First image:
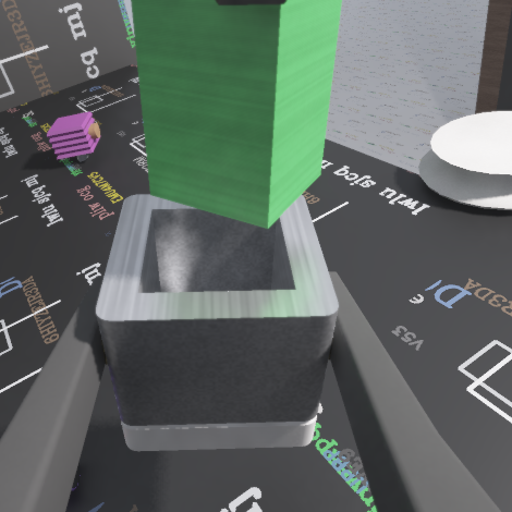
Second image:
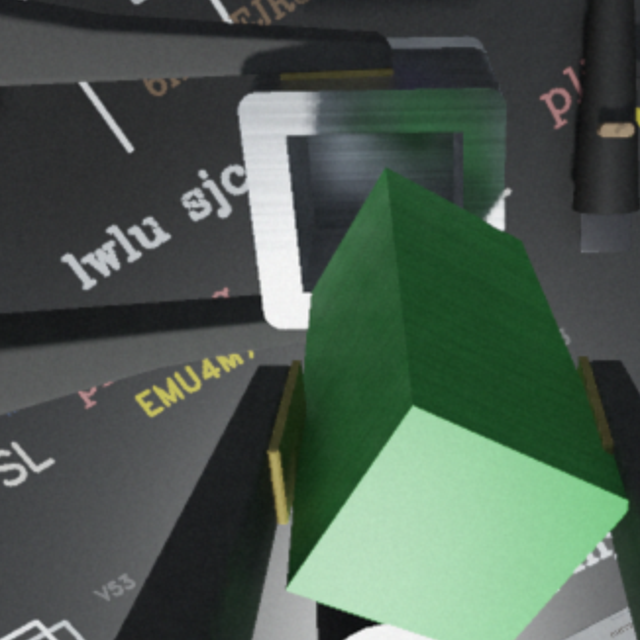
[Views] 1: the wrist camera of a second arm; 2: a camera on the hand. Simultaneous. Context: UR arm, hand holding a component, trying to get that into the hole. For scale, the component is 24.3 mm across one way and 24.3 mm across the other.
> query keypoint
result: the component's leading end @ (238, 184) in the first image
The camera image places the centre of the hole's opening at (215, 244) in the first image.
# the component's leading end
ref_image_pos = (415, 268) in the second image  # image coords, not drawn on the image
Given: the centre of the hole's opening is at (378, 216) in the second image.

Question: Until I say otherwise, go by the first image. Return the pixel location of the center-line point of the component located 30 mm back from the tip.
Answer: (241, 11)
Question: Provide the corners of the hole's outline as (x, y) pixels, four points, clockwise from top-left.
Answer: (151, 209), (277, 206), (296, 289), (137, 293)
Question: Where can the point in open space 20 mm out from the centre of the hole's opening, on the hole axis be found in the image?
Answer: (214, 150)
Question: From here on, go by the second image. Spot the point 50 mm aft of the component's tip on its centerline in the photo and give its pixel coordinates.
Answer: (446, 470)
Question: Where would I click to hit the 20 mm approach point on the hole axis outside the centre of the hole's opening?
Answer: (376, 269)
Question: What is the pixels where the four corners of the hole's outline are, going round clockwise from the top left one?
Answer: (285, 135), (463, 131), (463, 289), (301, 293)
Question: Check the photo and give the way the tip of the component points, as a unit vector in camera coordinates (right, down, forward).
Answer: [-0.10, -0.51, 0.86]
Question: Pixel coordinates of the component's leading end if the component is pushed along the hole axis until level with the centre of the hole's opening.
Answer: (414, 241)
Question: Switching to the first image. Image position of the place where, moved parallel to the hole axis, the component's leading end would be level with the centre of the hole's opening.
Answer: (237, 228)
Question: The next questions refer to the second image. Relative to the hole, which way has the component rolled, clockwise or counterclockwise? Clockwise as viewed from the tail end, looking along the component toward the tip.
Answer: clockwise
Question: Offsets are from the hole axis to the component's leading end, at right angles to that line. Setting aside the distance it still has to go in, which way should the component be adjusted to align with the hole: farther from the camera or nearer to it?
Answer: Nearer
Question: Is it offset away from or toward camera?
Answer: Away
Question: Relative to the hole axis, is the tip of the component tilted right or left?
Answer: left
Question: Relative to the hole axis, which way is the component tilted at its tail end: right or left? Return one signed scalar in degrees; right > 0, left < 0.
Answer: 2.9
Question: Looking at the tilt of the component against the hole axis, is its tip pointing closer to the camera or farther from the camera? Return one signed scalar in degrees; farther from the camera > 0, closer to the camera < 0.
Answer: 0.0
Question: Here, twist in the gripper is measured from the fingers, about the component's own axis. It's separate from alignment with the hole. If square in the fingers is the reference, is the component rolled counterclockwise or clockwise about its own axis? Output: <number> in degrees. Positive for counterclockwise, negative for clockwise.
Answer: -31.9
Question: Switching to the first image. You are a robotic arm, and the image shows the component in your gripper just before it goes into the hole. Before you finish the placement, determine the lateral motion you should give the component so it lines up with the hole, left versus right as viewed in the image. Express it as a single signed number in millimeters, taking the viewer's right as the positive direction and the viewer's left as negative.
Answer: -4.5 mm
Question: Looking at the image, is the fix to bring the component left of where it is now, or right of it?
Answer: The fix is to bring it left.
